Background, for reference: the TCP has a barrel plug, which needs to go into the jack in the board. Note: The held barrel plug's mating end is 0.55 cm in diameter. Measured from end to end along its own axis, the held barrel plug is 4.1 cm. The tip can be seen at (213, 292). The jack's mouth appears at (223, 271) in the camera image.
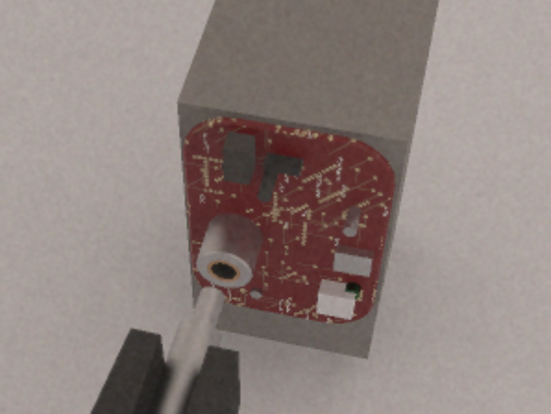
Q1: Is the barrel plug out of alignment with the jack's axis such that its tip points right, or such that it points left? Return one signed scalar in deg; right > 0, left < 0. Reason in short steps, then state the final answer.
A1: Tip at (213, 292)
30 mm back along its center line: (174, 409)
If it were straight, that would be at (177, 409)
The difference has a component of 3.2 px left
At about 4.96 px/mm, that's 3.2 / 4.96 = 0.6 mm
Its back end leans asin(0.6 / 30) = 1° that way, so its tip points right
Answer: 1

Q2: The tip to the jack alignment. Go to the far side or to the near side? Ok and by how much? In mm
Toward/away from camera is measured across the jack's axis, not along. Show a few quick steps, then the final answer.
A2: Tip at (213, 292), jack at (223, 271)
Gap along the axis ≈ 17.3 mm
Pushed straight in, it lands at (232, 230)
Its miss has a component of 41.1 px to the near side
Scale that way ≈ 2.6 px/mm
Offset = 41.1 / 2.6 = 15.8 mm
Answer: Far side, 15.8 mm

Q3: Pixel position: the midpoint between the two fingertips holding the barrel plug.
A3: (187, 367)

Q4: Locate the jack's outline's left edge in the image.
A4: (211, 267)

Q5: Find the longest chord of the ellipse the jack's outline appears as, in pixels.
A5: 26 px

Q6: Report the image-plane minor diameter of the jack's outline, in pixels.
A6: 15 px

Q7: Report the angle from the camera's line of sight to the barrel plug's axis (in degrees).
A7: 56°

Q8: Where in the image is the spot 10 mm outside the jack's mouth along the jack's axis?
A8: (213, 304)

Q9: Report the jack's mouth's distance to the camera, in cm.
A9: 24.8 cm

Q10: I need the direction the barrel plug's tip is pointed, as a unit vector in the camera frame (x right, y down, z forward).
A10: [0.26, -0.84, 0.48]

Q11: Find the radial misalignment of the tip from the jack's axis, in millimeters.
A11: 15.8 mm
